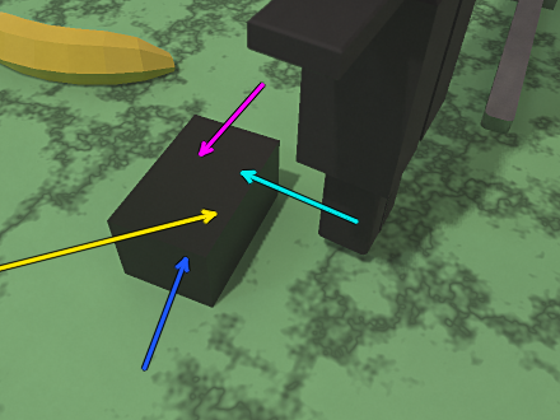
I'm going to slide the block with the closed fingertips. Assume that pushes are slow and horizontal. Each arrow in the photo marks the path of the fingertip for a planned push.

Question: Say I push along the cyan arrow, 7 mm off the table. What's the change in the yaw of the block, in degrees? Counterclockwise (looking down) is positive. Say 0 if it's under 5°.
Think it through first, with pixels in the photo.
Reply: The push goes from (356, 221) to (242, 172).
In the photo, it goes mostly left.
The center of mass is at (203, 206). Projected to the push's height, it's at (205, 219).
The push's line passes above the center of mass.
Pushing left, above the center of mass, turns it counterclockwise.
Answer: 36
